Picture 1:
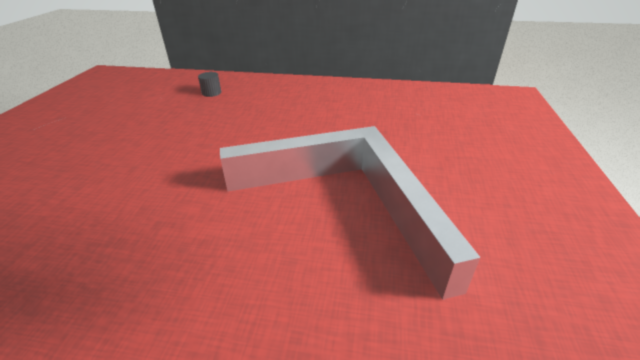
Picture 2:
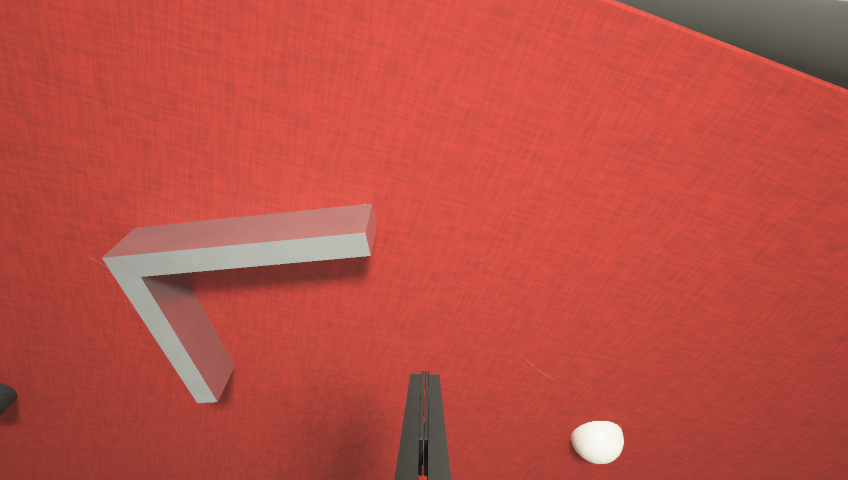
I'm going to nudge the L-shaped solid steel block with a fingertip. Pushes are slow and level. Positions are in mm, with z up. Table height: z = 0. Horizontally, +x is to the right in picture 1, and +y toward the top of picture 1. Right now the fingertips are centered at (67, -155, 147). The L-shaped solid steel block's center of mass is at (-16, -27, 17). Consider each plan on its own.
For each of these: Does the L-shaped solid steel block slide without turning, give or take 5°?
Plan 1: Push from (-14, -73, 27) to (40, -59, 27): No.
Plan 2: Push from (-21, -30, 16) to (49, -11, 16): Yes.
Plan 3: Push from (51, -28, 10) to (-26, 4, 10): No.
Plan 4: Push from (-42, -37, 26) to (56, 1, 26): Yes.
